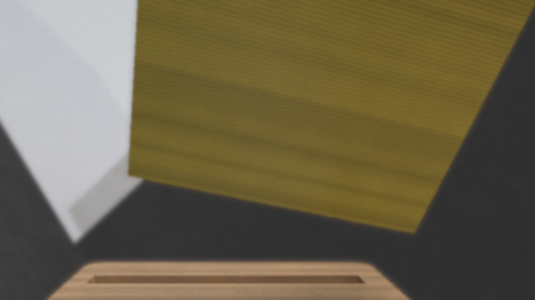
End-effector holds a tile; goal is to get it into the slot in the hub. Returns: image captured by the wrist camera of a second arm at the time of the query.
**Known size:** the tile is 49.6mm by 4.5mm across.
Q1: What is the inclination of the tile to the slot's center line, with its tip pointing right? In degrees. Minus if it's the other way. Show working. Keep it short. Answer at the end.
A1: Tip at [276, 201]
20 mm back along its center line: [314, 67]
If it were straight, that would be at [282, 63]
The difference has a component of 29.6 px right
At about 6.87 px/mm, that's 29.6 / 6.87 = 4.3 mm
Its tail end leans asin(4.3 / 20) = 12° that way, so its tip points left
=> -12
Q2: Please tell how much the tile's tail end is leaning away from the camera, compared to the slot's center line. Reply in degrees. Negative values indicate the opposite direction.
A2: -14
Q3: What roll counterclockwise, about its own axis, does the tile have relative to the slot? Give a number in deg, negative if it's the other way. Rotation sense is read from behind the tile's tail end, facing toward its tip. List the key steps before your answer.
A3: Across its tip, its midline runs from [129, 171] to [409, 228]
Matched to the slot, that would run from [130, 169] to [411, 230]
So it's rolled about 2° counterclockwise
=> 2
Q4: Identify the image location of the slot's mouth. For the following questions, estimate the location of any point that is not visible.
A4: [226, 279]
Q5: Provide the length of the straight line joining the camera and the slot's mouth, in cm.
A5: 8.0 cm
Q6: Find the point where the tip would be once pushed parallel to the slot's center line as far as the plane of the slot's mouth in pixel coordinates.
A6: [272, 279]
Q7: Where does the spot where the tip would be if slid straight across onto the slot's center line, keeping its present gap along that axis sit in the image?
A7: [226, 201]
